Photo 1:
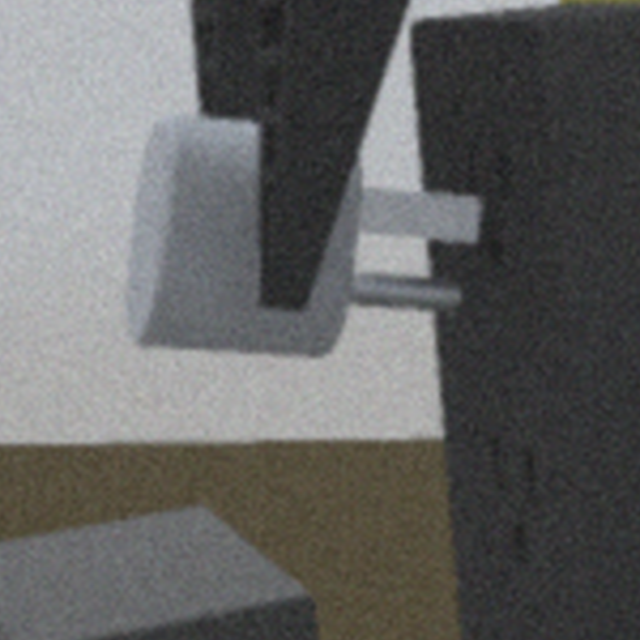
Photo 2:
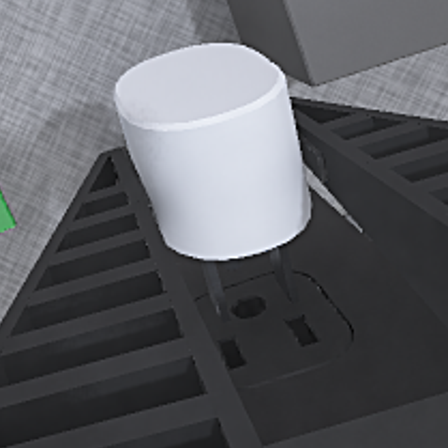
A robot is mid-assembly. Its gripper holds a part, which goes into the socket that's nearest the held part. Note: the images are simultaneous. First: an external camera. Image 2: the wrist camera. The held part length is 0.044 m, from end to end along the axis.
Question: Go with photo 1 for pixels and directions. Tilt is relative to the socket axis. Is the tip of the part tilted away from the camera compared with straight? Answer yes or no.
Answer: no
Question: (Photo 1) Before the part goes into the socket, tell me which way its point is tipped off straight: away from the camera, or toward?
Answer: Toward
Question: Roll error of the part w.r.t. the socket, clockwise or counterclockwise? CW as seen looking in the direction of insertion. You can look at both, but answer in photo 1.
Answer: counterclockwise
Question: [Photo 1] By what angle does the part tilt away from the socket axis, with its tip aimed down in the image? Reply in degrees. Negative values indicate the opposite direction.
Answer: 13
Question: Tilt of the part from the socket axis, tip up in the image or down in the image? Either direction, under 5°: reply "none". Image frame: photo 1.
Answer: down
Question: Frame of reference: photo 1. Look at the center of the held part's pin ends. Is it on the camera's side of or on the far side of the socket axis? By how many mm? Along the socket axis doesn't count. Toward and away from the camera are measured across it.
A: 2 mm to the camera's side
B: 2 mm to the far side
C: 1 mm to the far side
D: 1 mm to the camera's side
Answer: B
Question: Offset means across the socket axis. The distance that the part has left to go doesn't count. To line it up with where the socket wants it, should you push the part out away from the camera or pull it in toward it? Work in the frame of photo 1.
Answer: Pull in
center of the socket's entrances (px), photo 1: (489,203)
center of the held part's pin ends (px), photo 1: (463,255)
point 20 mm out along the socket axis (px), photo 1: (355,223)
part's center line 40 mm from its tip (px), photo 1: (179,231)
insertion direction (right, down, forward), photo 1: [0.86, -0.09, 0.50]
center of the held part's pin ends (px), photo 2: (243,283)
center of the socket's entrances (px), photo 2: (257,324)
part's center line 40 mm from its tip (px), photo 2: (196,101)
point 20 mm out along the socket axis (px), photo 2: (216,225)
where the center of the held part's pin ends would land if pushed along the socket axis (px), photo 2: (251,302)
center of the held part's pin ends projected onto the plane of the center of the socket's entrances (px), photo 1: (491,250)
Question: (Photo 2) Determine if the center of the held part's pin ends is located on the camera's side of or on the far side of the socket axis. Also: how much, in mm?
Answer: far side, 7 mm
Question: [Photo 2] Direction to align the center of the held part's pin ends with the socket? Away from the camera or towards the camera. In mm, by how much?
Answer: towards, 7 mm
